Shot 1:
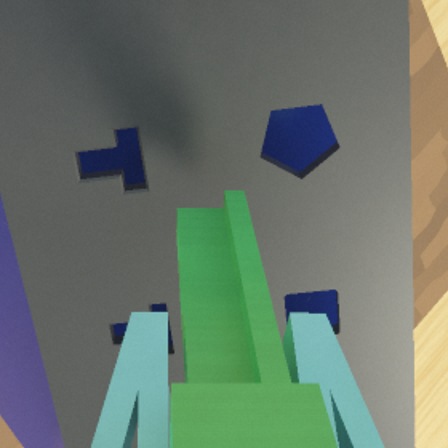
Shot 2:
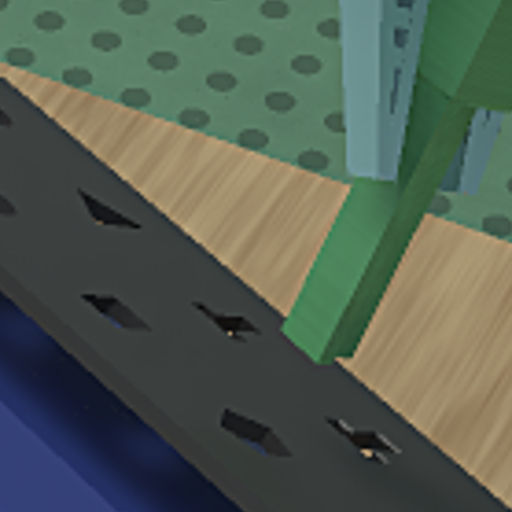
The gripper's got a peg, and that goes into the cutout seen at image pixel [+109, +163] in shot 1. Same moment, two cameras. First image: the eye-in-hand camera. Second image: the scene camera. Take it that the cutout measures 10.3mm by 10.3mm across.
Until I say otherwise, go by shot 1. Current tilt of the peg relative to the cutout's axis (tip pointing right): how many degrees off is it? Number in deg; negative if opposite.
-4
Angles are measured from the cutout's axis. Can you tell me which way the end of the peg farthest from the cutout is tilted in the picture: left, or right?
Right
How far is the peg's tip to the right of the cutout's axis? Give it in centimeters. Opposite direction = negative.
1.62
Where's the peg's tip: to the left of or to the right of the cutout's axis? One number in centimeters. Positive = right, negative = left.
1.62
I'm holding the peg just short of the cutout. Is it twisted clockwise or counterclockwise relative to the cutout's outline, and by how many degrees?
Clockwise, 9 degrees.
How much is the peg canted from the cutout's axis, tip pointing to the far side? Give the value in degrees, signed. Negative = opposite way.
-1
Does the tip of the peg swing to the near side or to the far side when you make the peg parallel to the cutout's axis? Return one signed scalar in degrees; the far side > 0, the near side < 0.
1
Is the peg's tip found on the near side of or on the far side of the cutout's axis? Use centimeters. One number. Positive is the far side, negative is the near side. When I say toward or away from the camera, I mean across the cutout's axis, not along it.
0.20
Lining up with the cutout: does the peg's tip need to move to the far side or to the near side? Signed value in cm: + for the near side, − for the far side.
0.20
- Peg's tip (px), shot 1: (209, 219)
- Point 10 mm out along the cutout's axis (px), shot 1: (101, 187)
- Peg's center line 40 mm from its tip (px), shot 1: (235, 401)
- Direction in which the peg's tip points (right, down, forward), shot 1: [-0.02, -0.45, 0.89]
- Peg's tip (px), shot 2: (321, 349)
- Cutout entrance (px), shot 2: (369, 440)
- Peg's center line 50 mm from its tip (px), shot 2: (469, 54)
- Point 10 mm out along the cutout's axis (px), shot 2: (401, 386)
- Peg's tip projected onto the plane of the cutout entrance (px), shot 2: (283, 412)
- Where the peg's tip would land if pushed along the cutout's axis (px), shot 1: (208, 189)
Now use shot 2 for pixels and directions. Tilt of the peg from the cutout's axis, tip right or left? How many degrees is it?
Right, 4°
